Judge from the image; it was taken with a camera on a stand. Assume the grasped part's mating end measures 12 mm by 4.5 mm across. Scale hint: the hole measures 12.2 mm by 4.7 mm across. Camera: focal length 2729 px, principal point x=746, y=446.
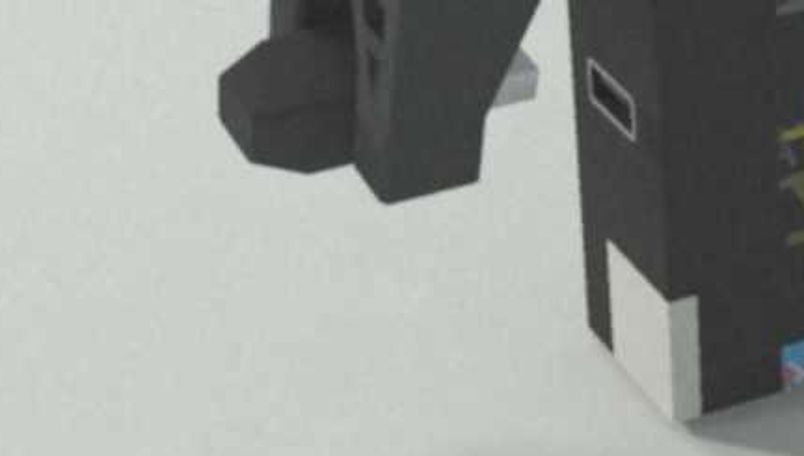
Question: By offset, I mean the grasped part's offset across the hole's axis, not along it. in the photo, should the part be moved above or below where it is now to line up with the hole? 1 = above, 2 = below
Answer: 2

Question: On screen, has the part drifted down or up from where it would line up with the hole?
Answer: Up

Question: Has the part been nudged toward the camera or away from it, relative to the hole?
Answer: Toward it

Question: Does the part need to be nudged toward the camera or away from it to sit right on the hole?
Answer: Away from it

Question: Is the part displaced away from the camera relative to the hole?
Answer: No

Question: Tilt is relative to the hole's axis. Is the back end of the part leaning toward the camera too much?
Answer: Yes

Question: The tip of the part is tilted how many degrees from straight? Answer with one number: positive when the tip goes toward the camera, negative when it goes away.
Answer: -6°

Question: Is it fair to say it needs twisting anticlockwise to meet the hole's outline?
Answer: Yes
